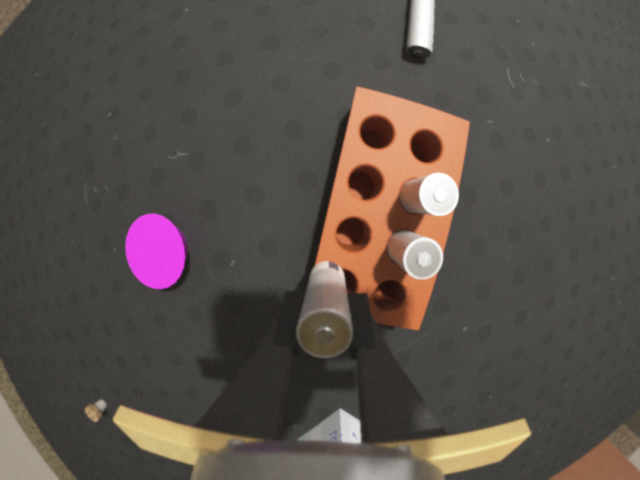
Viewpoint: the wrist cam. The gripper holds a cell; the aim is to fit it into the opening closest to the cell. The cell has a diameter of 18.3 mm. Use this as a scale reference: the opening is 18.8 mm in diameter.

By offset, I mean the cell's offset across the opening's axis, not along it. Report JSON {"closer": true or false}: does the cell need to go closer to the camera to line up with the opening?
{"closer": false}
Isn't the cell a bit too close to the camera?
Yes
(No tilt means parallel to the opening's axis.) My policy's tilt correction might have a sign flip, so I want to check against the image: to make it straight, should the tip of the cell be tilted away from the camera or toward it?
The tip should be tilted away from the camera.
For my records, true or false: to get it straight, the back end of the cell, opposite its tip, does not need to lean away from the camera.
True
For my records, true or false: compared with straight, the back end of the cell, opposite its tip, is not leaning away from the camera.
False
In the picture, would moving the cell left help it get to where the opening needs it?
No
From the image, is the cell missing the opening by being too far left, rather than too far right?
Yes
